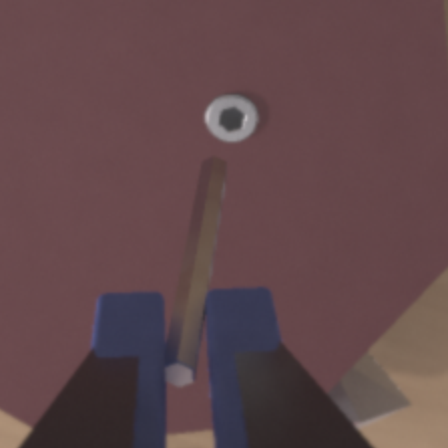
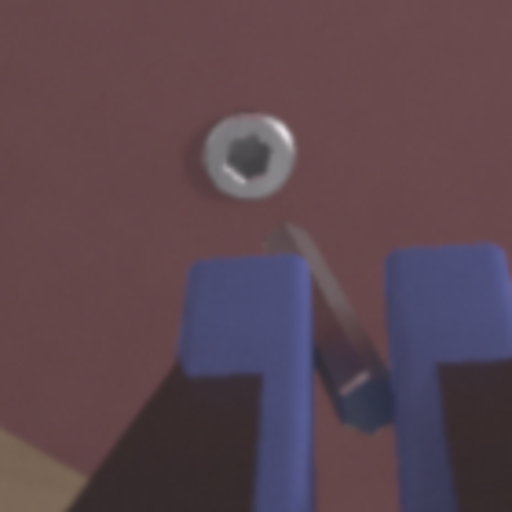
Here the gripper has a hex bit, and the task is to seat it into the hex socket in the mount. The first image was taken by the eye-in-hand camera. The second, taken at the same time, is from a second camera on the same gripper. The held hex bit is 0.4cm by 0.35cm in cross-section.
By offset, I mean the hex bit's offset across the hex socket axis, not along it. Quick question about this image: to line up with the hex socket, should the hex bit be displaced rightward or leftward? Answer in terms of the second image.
It should be displaced leftward.
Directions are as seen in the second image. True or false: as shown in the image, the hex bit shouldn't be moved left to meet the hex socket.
False
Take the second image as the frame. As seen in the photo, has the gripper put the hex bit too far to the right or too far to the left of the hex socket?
It has put it too far to the right.
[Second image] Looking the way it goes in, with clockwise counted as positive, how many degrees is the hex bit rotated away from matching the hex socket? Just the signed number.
-15
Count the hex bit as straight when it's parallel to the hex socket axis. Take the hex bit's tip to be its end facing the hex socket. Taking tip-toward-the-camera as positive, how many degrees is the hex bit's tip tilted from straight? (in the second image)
-8 degrees
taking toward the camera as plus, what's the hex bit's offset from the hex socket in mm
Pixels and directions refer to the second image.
-1.2 mm
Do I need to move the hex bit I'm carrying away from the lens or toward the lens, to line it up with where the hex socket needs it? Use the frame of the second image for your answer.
I need to move it toward the lens.
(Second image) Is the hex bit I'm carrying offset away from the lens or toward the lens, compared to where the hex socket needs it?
It's offset away from the lens.
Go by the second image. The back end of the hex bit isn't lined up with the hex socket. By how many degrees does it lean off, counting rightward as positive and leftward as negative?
+5°
